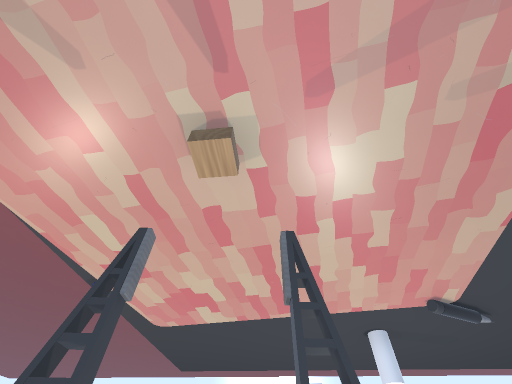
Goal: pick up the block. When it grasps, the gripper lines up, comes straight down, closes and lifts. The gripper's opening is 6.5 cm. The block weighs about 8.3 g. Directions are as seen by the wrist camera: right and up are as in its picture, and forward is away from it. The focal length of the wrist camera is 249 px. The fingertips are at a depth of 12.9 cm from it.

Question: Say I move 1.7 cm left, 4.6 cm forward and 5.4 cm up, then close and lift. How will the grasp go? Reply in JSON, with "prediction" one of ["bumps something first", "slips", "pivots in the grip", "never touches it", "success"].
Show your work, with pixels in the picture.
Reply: Open fingertips: [157, 144] and [249, 146]
Their height above the table: 0.6 cm
Way in: clear.
The fingers overlap it by 0.9 cm from their tips.
Width at the pads: 3.0 cm
Once gripped, the pads press on it about 5° from head-on.
Weight: about 8.3 g
Center of mass: [215, 153], 0.5 cm horizontally from the middle of where it's gripped
The pads can hold that.
Answer: {"prediction": "success"}

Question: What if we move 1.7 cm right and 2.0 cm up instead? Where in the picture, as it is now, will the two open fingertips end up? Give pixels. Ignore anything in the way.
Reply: [187, 193] and [312, 196]

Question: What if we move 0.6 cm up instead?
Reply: [154, 220] and [280, 223]
